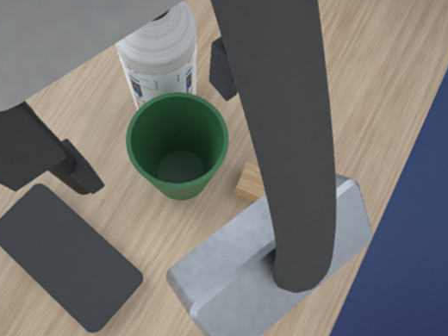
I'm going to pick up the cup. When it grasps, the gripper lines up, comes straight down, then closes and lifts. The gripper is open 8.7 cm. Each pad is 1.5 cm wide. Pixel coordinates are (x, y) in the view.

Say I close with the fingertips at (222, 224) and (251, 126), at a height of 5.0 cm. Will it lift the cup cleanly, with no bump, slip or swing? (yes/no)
no
